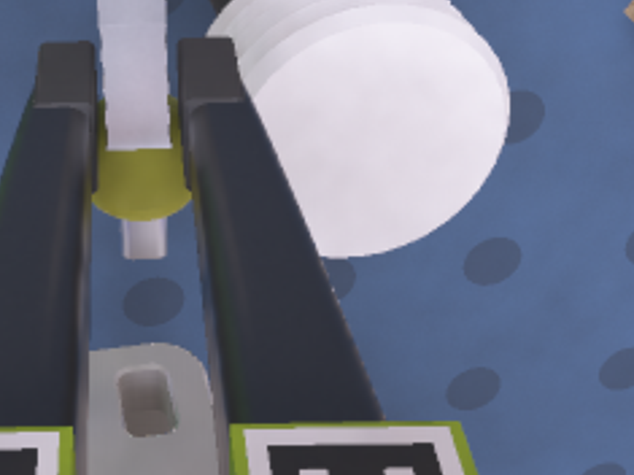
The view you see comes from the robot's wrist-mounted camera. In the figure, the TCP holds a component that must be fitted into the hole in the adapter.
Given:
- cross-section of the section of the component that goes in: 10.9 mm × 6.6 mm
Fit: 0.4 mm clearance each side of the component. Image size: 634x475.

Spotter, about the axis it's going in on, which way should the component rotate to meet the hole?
Counterclockwise

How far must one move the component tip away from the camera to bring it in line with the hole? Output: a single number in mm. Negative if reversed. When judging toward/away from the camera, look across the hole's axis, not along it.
-3.2

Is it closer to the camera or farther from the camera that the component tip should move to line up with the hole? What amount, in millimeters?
3.2 mm closer

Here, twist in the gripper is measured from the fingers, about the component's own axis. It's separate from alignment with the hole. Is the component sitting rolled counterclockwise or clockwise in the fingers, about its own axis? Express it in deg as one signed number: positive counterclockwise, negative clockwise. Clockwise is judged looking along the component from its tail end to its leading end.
0
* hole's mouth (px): (146, 399)
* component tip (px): (144, 233)
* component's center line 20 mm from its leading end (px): (137, 112)
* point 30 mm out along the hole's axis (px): (139, 237)
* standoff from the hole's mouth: 27.8 mm
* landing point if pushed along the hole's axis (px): (149, 381)
